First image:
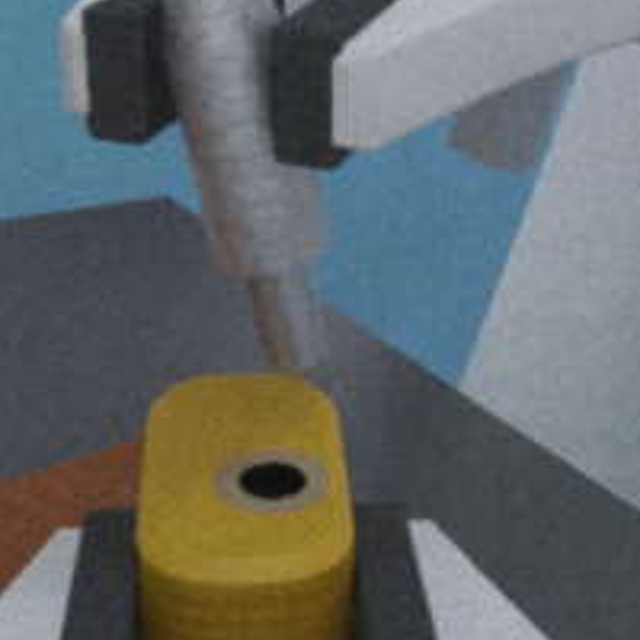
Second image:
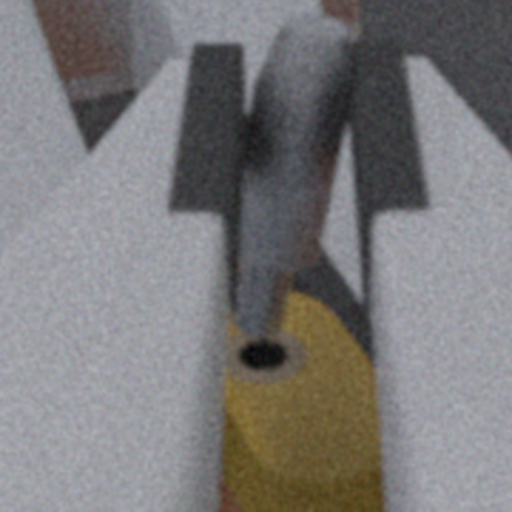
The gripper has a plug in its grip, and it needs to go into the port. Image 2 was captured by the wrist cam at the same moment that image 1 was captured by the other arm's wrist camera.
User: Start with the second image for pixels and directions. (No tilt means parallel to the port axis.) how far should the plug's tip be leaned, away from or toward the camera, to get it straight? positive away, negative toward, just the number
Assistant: +3.8°

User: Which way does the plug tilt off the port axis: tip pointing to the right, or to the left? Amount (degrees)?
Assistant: Left, 10.6°

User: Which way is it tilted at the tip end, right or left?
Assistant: left

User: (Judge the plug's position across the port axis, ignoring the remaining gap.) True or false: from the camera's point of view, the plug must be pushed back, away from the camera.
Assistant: True

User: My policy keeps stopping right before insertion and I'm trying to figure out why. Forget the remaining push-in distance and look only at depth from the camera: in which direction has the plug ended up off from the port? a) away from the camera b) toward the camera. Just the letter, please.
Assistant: b

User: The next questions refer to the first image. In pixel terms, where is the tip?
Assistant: (299, 363)

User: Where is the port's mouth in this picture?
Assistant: (272, 480)

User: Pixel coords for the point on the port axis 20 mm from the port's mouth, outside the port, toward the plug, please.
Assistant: (269, 270)

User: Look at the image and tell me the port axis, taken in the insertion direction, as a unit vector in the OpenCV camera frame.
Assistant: [0.02, 0.94, 0.35]

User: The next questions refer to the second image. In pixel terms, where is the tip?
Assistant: (256, 327)

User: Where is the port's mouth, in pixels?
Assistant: (263, 355)

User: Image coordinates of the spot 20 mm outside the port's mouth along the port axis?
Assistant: (258, 217)

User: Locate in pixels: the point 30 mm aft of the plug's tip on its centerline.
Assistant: (304, 84)

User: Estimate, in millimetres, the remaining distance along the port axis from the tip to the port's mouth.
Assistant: 8.9 mm

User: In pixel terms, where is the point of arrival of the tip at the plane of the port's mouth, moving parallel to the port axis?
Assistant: (258, 386)

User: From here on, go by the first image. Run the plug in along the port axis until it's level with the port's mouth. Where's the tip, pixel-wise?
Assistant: (299, 450)

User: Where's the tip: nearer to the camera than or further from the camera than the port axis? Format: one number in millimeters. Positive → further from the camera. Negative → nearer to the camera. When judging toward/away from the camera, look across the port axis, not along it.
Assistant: 4.8

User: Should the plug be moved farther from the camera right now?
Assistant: No
